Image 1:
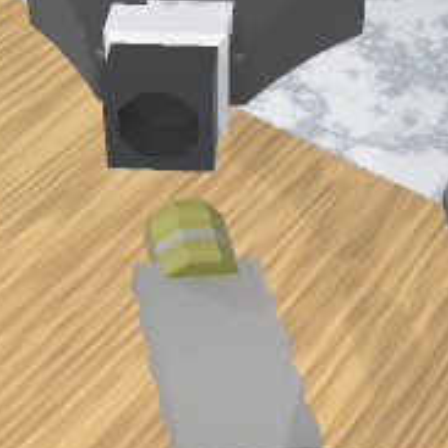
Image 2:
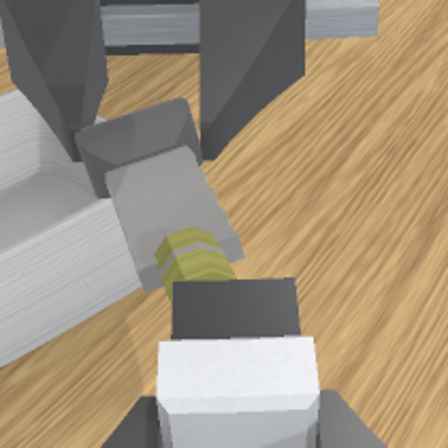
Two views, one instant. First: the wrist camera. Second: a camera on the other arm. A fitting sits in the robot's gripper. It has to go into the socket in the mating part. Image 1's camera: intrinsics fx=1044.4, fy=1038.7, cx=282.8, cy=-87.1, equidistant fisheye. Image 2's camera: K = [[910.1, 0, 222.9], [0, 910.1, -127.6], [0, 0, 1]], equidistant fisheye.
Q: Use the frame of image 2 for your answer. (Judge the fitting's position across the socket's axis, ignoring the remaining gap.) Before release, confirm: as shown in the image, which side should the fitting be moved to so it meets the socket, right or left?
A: Right

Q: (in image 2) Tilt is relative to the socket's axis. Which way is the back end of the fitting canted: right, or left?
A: It's canted left.

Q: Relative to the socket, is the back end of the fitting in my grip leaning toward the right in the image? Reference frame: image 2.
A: No

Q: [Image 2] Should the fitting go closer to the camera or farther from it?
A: Closer

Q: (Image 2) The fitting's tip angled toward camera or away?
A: toward

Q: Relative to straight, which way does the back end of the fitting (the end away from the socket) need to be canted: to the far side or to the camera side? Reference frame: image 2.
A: Camera side

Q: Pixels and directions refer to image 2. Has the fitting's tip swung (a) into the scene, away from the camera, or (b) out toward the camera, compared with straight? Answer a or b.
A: b
